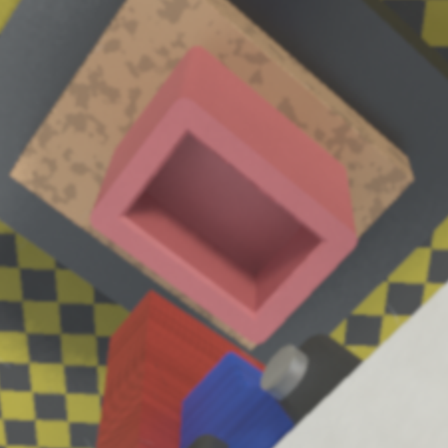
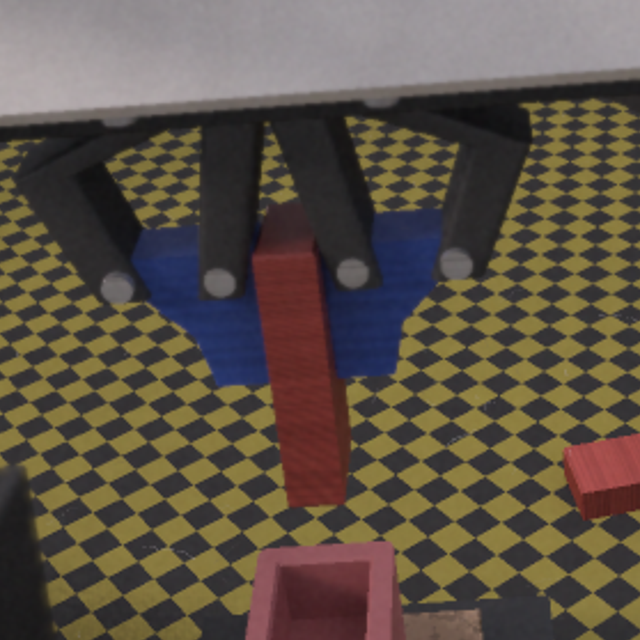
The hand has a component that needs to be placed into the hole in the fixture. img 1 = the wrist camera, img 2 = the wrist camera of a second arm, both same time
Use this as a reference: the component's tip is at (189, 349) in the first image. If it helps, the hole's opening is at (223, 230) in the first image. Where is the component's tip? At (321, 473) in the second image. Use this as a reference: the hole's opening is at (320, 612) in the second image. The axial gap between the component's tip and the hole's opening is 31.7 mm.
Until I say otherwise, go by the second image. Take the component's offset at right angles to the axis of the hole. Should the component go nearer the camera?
No

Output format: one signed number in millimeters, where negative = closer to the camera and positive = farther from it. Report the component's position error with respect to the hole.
-1.4

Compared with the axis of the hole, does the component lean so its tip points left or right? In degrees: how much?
Left, 1.8 degrees

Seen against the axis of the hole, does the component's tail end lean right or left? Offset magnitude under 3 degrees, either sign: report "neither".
neither

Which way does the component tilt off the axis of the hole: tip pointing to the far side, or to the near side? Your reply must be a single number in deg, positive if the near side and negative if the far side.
4.5

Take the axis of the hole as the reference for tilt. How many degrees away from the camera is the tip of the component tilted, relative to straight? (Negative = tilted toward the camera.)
-4.5°
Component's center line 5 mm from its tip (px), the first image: (188, 371)
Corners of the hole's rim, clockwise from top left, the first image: (187, 134), (322, 242), (254, 315), (123, 217)
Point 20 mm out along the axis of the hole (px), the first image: (217, 288)
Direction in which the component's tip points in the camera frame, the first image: [0.00, -0.65, 0.76]
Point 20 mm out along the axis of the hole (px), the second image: (304, 527)
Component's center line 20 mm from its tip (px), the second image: (307, 368)
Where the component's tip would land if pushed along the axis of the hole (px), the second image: (344, 613)
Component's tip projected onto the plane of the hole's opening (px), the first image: (202, 247)
